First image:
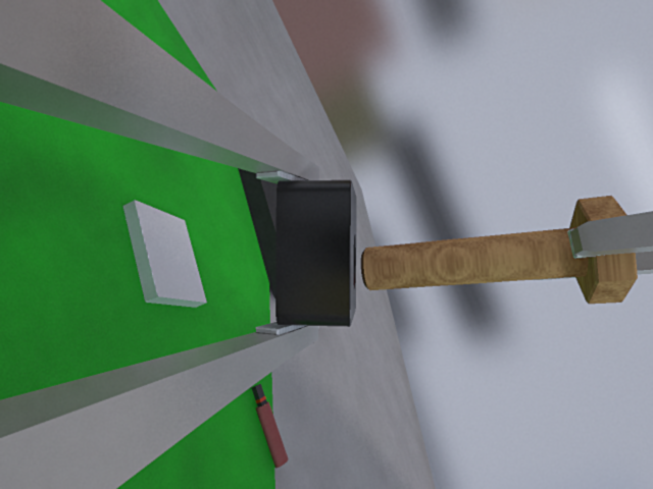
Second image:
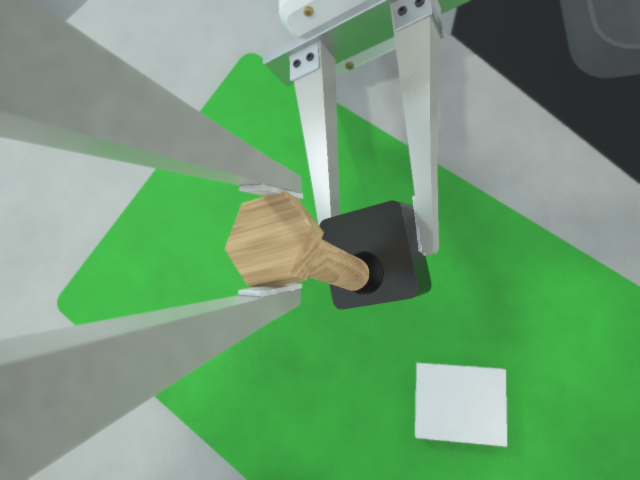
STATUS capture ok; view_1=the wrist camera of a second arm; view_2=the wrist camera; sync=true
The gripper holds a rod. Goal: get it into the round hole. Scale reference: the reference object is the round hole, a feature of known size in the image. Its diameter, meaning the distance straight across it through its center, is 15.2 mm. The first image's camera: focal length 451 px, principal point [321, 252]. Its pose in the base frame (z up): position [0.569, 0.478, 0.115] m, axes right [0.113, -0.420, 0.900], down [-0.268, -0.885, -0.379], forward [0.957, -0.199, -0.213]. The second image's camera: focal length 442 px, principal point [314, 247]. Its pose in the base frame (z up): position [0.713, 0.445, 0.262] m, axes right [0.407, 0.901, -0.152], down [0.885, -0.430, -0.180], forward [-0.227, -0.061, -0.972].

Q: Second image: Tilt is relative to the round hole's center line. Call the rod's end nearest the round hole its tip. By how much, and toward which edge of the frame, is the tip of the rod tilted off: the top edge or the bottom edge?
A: 12° toward the bottom edge
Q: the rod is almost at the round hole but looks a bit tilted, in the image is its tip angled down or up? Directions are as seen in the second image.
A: its tip is angled down.
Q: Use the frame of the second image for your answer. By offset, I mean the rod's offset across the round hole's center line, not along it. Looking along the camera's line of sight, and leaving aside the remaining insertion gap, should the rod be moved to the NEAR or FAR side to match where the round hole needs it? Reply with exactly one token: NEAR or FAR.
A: NEAR
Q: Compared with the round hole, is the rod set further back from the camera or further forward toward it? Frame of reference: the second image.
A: Further back
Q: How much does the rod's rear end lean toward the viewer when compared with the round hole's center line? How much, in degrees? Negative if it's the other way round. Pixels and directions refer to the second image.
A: 5
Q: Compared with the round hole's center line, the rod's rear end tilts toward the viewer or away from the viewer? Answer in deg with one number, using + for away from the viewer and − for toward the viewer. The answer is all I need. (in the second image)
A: -5
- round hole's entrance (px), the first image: [354, 261]
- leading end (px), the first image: [364, 269]
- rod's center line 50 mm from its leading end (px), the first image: [563, 253]
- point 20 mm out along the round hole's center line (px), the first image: [427, 261]
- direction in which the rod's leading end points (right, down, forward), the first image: [-0.95, 0.09, 0.31]
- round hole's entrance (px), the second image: [363, 272]
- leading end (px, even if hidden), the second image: [354, 274]
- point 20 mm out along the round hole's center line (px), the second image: [339, 276]
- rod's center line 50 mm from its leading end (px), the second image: [288, 247]
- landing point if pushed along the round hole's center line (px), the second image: [357, 274]
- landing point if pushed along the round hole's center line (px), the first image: [354, 269]
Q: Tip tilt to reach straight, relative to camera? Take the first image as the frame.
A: 11° toward the camera.
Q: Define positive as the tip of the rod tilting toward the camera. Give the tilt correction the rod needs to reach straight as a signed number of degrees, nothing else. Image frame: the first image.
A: 11
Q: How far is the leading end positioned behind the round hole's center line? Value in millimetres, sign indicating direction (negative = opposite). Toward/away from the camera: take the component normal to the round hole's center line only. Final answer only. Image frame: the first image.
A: 0.2
